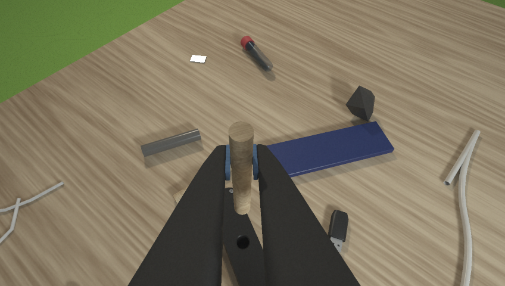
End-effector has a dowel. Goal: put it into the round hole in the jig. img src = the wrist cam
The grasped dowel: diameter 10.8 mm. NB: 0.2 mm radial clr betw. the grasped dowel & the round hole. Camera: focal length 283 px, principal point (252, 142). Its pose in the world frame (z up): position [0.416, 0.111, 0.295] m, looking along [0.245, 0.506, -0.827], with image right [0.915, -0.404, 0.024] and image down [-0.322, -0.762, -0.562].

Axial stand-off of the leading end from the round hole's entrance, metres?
Hard to tell when looking along the axis: roughly 0.0570 to 0.0860 m. A look from the side would settle it.

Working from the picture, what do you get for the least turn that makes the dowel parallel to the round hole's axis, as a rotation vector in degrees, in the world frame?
[0, 0, 0]
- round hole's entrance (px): (242, 241)

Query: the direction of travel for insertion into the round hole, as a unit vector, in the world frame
[0.00, 0.00, -1.00]
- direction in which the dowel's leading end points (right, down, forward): [-0.02, 0.56, 0.83]
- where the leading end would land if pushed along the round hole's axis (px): (242, 240)
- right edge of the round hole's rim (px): (249, 241)
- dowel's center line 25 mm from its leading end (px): (242, 191)
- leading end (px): (242, 206)
